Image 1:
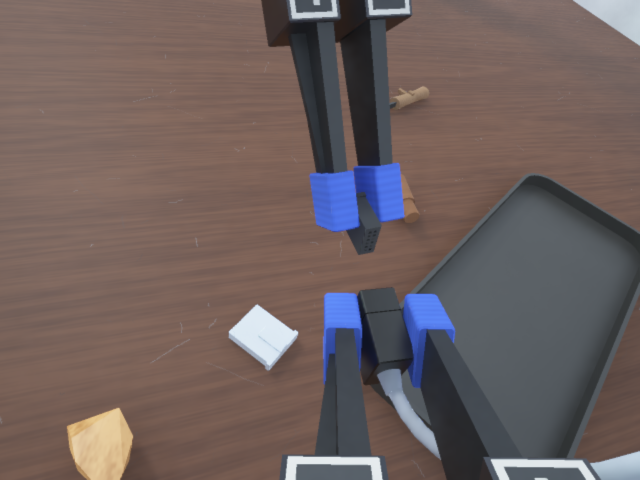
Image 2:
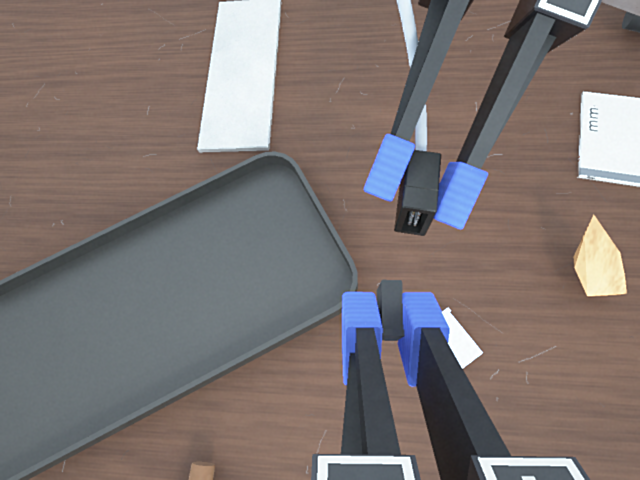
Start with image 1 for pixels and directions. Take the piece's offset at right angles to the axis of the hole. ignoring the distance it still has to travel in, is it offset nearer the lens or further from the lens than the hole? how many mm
further from the lens, 1.8 mm
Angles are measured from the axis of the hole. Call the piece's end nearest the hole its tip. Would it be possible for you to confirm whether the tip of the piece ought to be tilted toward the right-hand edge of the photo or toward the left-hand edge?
It ought to be tilted toward the left-hand edge.
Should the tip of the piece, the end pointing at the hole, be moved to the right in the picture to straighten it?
No
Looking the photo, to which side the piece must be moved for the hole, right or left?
Left
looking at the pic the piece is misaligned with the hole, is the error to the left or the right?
to the right
